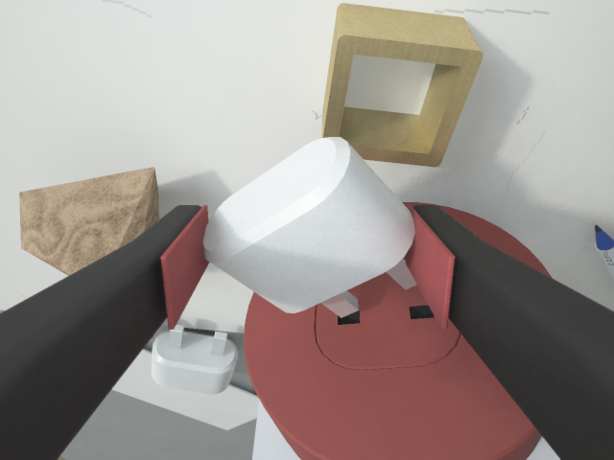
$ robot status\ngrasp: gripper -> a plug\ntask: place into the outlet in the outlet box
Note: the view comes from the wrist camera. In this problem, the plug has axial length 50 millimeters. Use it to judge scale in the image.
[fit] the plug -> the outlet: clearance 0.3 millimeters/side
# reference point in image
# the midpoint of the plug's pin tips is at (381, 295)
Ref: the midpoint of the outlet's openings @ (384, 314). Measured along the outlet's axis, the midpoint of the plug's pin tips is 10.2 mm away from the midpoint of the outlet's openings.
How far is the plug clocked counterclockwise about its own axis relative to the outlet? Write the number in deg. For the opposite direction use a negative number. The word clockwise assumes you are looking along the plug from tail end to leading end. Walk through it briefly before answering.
Across its leading end, its midline runs from (341, 313) to (425, 276)
Matched to the outlet, that would run from (341, 311) to (425, 277)
So it's rolled about 3° counterclockwise
So: 3

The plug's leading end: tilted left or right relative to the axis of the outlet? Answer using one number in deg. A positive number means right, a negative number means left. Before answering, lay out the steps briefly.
Leading end at (381, 295)
30 mm back along its center line: (317, 241)
If it were straight, that would be at (370, 223)
The difference has a component of 55.7 px left
At about 4.04 px/mm, that's 55.7 / 4.04 = 13.8 mm
Its tail end leans asin(13.8 / 30) = 27° that way, so its leading end points right
So: 27

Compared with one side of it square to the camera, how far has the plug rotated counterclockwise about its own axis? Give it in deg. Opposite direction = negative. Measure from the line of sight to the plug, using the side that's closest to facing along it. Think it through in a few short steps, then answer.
Across its leading end, its midline runs from (341, 313) to (425, 276)
Square to the camera, that would run from (349, 332) to (413, 258)
So it's rolled about 33° clockwise
So: -33

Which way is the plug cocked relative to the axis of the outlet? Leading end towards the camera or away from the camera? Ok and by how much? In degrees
0 degrees
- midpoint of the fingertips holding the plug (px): (307, 232)
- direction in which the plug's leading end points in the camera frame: [0.63, 0.54, 0.55]
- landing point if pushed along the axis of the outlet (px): (384, 314)
